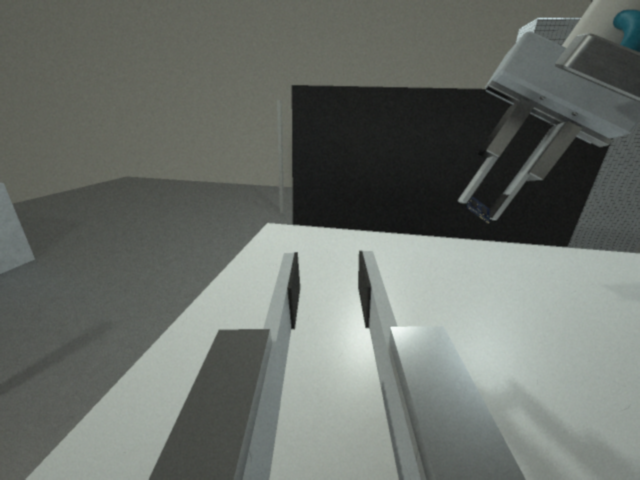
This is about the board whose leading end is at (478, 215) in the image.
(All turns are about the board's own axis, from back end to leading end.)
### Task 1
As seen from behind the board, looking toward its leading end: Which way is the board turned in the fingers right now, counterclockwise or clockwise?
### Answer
Counterclockwise

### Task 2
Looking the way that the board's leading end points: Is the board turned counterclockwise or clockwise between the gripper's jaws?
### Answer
Counterclockwise

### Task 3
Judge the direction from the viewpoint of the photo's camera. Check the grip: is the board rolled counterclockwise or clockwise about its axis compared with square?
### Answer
Clockwise

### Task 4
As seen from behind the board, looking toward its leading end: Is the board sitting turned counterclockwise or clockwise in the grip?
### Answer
Counterclockwise
